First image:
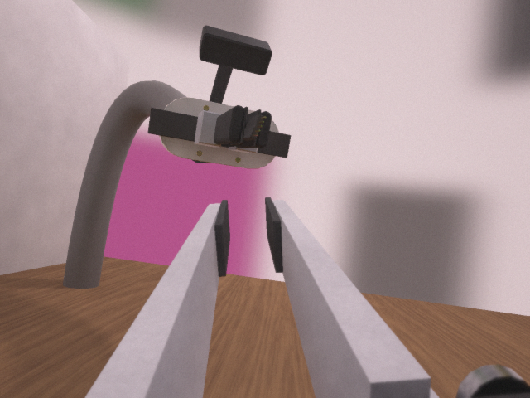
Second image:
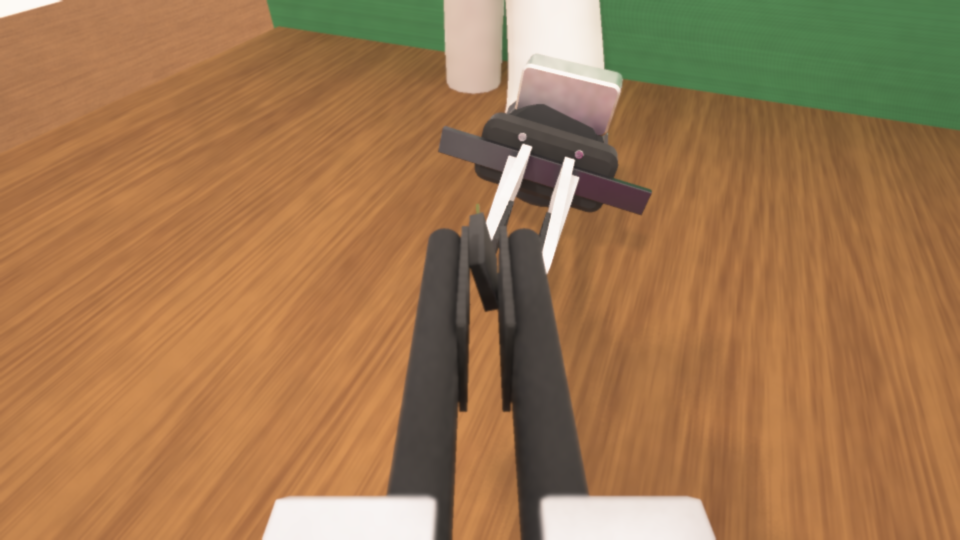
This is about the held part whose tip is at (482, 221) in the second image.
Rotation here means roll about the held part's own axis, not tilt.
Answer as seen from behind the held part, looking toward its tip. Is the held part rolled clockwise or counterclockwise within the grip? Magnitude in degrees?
counterclockwise, 15°
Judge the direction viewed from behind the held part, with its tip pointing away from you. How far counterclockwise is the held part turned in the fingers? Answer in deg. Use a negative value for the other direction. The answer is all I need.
15
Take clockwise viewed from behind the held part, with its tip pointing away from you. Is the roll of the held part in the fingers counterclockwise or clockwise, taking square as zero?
counterclockwise
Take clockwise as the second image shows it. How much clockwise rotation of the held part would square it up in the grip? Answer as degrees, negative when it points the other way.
15
